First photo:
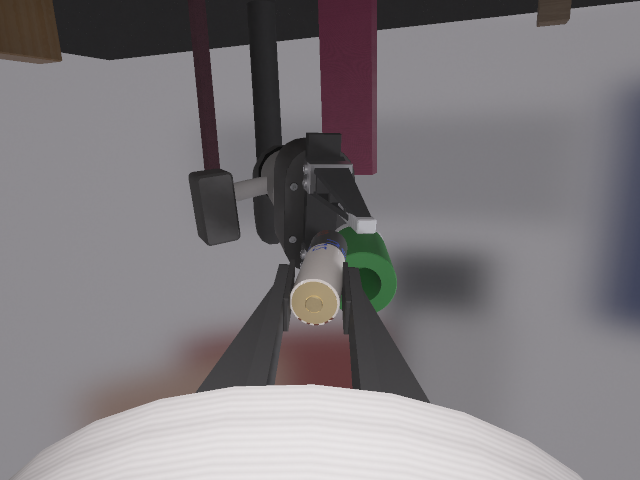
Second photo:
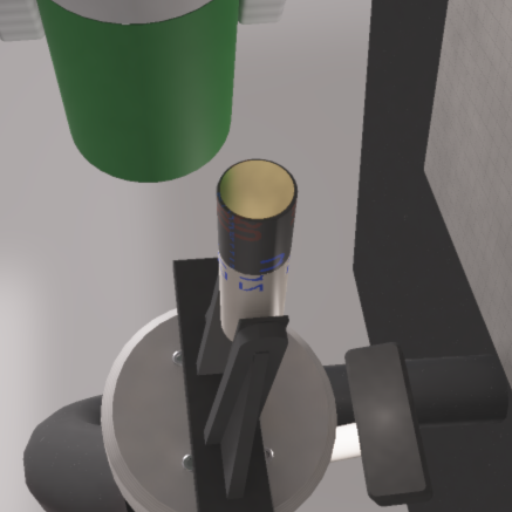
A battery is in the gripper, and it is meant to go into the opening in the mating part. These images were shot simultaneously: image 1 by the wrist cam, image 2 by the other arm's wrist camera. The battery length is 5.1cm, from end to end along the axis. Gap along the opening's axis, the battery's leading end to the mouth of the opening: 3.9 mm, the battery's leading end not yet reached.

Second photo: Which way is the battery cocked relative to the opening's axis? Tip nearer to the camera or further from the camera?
further

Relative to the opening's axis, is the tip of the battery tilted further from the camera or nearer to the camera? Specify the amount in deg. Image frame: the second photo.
further, 4.7°

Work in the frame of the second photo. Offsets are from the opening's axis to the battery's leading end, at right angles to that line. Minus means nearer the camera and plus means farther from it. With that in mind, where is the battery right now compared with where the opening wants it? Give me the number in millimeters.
-12.3 mm

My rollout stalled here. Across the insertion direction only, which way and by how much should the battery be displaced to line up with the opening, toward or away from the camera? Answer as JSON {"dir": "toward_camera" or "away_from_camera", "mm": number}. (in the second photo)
{"dir": "away_from_camera", "mm": 12.3}
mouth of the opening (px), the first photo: x=362, y=285
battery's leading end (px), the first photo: x=328, y=247
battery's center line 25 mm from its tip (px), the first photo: x=322, y=270
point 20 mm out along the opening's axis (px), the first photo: x=366, y=308
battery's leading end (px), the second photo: x=256, y=188
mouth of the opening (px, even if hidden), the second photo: x=150, y=117
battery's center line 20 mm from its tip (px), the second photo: x=254, y=251
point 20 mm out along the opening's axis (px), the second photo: x=156, y=180
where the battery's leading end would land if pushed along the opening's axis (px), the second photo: x=258, y=175
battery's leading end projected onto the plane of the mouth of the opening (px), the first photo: x=328, y=243

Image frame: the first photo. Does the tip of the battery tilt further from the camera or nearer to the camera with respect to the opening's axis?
further

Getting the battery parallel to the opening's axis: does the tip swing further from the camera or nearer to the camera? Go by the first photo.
nearer
